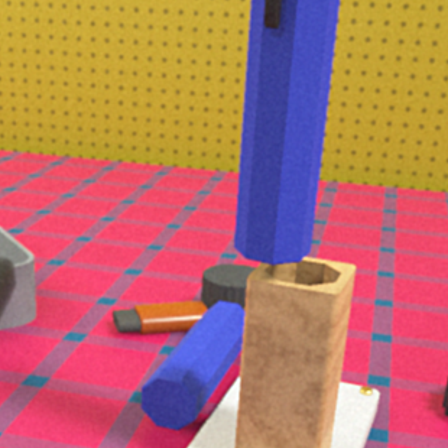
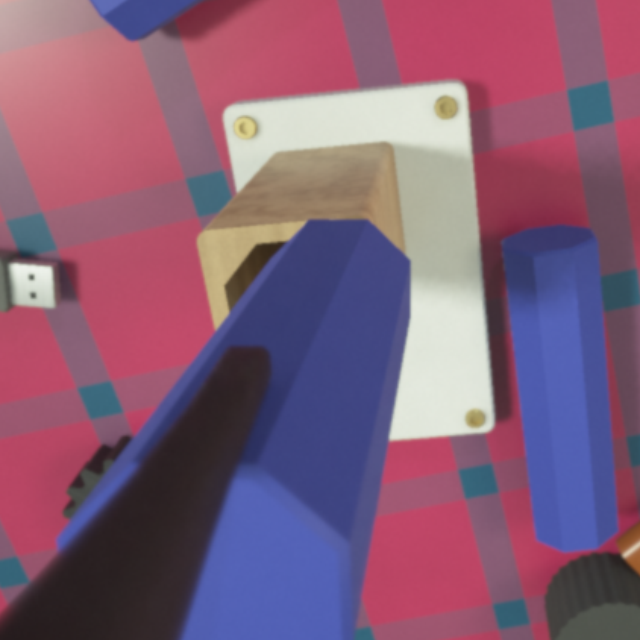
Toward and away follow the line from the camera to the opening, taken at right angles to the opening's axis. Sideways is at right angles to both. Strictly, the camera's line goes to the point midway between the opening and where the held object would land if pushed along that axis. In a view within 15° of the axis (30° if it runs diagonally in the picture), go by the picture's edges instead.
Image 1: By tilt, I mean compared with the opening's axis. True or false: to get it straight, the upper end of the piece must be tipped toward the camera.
False
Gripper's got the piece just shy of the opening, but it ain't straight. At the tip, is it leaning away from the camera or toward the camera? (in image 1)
Away
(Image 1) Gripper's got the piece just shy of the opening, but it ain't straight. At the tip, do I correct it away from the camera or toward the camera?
Toward
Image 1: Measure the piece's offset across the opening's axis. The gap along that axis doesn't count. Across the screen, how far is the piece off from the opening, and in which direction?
11 mm to the left
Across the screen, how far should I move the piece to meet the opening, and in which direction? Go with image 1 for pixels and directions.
11 mm to the right
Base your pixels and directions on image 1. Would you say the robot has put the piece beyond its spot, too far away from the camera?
No
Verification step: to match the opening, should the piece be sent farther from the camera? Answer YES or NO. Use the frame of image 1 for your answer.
YES
